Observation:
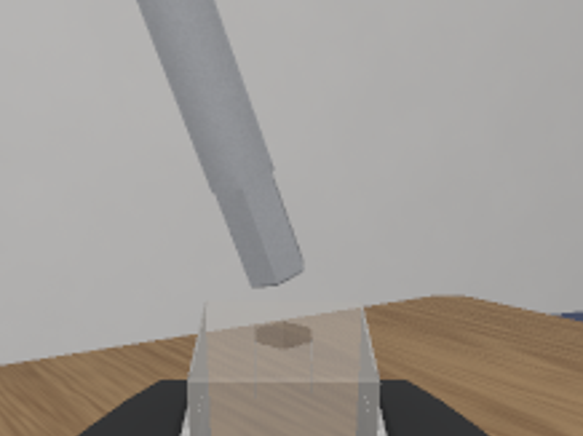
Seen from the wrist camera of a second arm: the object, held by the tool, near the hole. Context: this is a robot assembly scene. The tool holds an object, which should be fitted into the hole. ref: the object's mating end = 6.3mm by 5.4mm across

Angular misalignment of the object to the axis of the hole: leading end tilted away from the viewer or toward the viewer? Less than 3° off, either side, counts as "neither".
neither
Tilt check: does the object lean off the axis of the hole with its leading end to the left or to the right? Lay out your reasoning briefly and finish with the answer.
Leading end at [278, 275]
20 mm back along its center line: [203, 74]
If it were straight, that would be at [278, 62]
The difference has a component of 75.1 px to the left
At about 11.38 px/mm, that's 75.1 / 11.38 = 6.6 mm
Its back end leans asin(6.6 / 20) = 19° that way, so its leading end points to the right
Final answer: right
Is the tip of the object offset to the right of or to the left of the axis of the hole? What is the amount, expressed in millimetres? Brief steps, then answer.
Leading end at [278, 275], hole at [283, 334]
Gap along the axis ≈ 9.0 mm
Pushed straight in, it lands at [278, 357]
Its miss has a component of 4.7 px to the left
Scale that way ≈ 9.47 px/mm
Offset = 4.7 / 9.47 = 0.5 mm
Final answer: 0.5 mm left
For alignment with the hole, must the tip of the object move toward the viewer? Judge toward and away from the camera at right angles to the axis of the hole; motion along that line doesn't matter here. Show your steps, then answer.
Leading end at [278, 275], hole at [283, 334]
Gap along the axis ≈ 9.0 mm
Pushed straight in, it lands at [278, 357]
Its miss has a component of 22.8 px toward the viewer
Scale that way ≈ 4.21 px/mm
Offset = 22.8 / 4.21 = 5.4 mm
Final answer: no
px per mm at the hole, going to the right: 9.2
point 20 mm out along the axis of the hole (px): [283, 151]
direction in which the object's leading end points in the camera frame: [0.33, 0.87, 0.37]
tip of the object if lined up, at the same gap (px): [283, 256]
